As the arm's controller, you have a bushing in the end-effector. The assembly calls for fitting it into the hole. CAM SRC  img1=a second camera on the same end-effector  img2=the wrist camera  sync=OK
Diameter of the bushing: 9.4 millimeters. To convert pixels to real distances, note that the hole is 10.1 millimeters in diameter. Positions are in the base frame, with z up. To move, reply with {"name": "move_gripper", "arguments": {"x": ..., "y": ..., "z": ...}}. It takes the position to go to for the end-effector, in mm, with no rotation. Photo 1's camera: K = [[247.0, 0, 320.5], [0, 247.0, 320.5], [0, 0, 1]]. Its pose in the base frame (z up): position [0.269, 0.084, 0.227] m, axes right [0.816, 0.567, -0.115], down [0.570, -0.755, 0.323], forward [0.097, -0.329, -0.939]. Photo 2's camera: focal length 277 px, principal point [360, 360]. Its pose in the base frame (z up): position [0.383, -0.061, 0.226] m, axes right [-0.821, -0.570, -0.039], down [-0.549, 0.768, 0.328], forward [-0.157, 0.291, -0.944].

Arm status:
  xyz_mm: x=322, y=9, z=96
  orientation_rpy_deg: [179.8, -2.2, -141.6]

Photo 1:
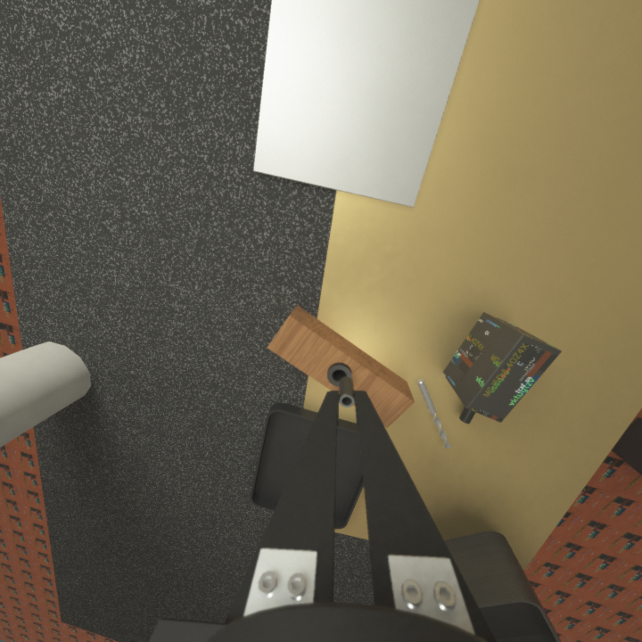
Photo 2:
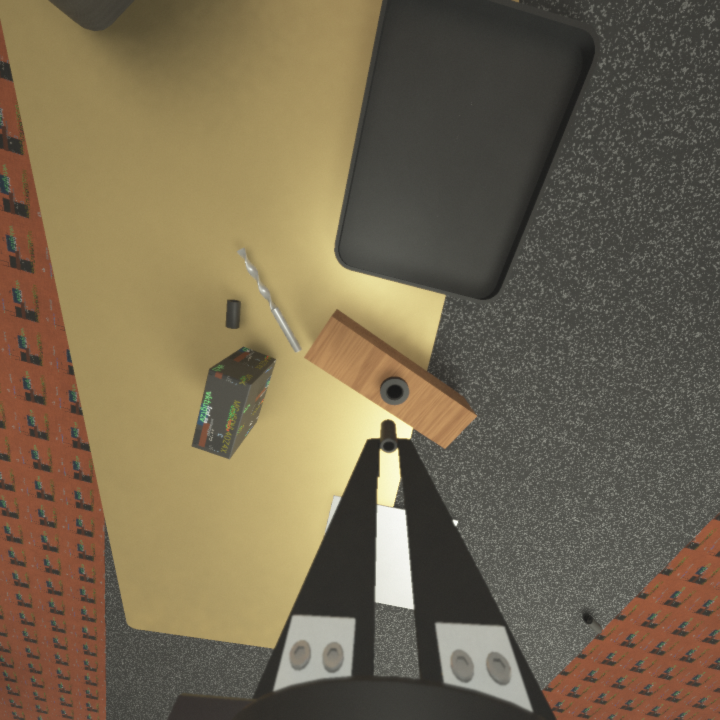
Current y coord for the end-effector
9
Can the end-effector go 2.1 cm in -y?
{"name": "move_gripper", "arguments": {"x": 322, "y": -12, "z": 96}}
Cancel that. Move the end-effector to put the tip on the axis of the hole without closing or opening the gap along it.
{"name": "move_gripper", "arguments": {"x": 323, "y": -3, "z": 96}}
